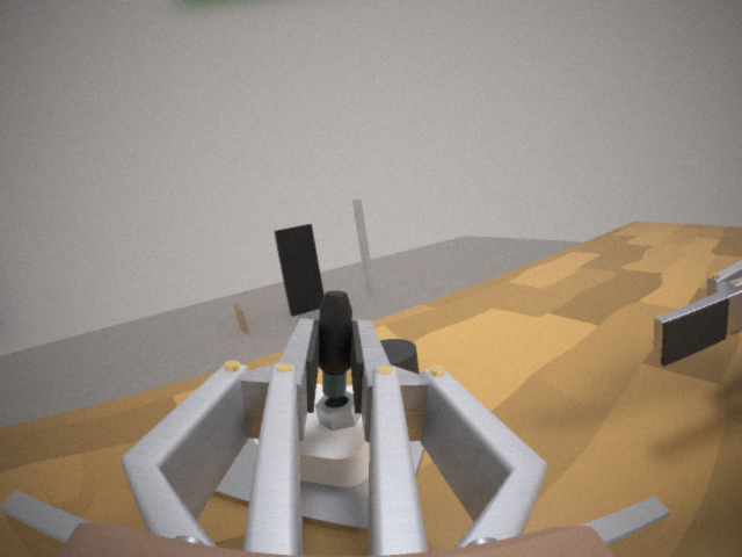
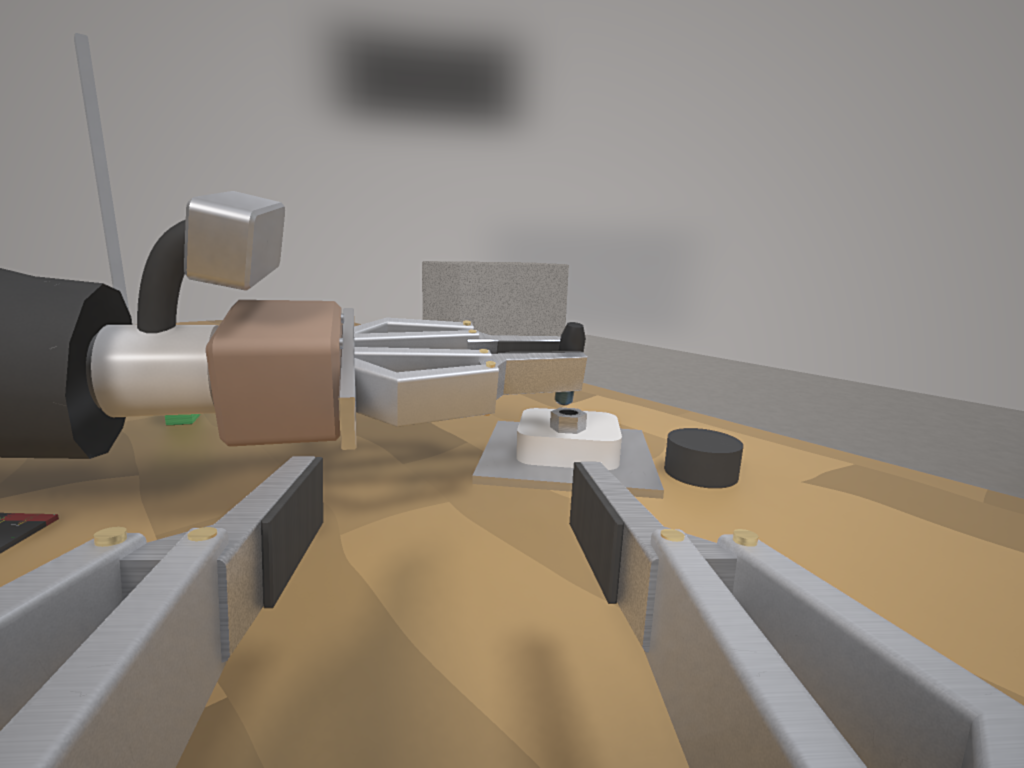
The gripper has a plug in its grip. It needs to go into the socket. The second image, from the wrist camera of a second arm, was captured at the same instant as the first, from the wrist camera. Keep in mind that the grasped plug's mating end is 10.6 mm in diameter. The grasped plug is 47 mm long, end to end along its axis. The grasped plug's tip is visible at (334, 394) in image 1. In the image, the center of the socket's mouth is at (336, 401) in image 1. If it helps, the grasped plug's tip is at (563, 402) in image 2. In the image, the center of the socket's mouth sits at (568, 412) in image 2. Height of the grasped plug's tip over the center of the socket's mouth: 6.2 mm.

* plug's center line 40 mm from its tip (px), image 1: (335, 308)
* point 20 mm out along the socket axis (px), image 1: (328, 363)
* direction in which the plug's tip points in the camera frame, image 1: [-0.05, 0.98, 0.16]
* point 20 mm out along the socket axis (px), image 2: (570, 378)
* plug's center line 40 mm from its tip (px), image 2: (573, 336)
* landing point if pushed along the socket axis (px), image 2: (562, 412)
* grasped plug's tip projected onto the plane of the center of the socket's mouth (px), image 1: (337, 405)
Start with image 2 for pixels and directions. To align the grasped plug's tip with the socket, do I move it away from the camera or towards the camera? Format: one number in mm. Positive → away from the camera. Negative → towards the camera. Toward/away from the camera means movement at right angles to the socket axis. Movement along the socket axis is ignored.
1.5
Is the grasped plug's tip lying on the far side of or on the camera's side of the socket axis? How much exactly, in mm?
camera's side, 1.5 mm
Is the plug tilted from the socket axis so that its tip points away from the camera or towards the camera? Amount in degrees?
away, 10°
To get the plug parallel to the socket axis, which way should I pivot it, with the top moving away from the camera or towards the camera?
away
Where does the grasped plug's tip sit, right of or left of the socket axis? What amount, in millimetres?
left, 3.5 mm
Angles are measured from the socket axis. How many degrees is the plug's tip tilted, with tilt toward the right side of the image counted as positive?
-5°
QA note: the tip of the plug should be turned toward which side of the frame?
Right
